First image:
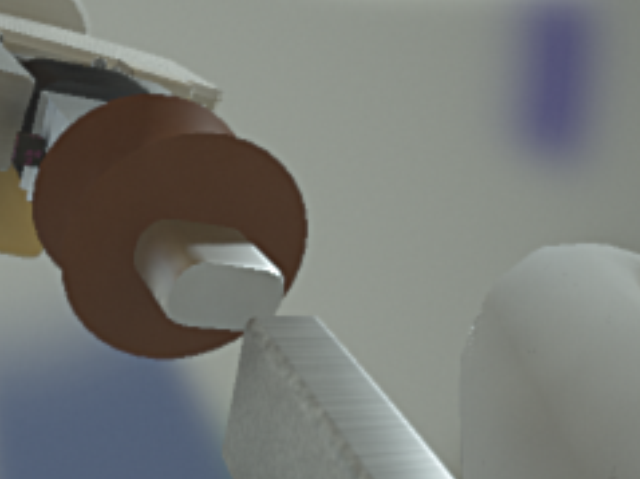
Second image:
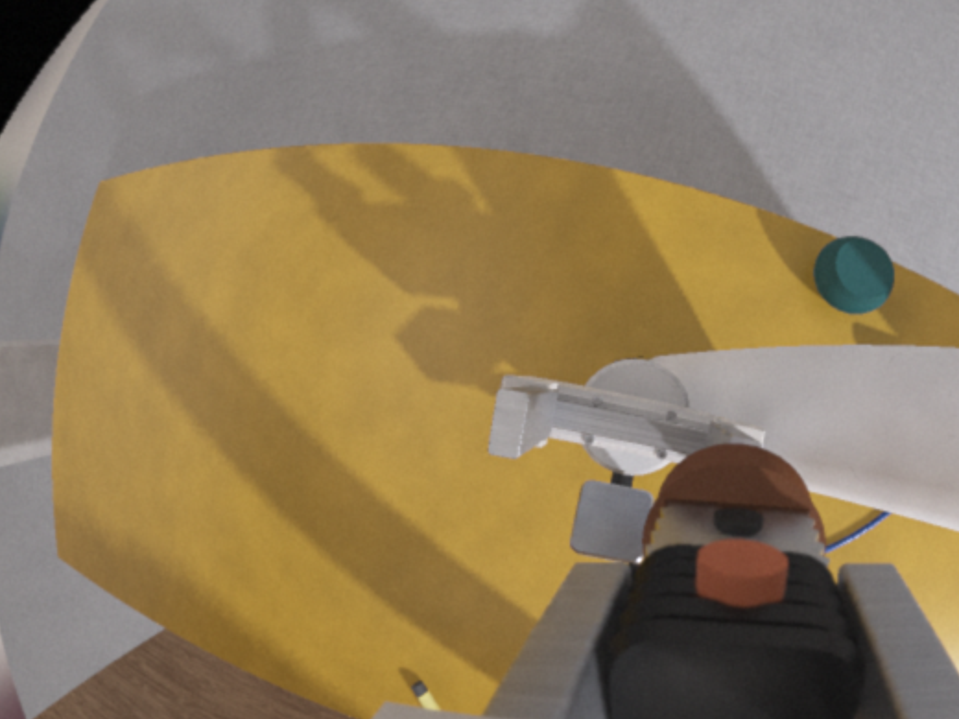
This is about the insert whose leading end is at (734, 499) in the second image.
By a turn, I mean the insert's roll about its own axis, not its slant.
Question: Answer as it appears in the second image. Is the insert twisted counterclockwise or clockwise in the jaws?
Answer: clockwise
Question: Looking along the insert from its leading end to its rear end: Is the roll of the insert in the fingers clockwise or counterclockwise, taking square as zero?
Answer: counterclockwise
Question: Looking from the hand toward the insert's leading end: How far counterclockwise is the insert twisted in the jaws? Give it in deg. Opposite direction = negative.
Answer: -4
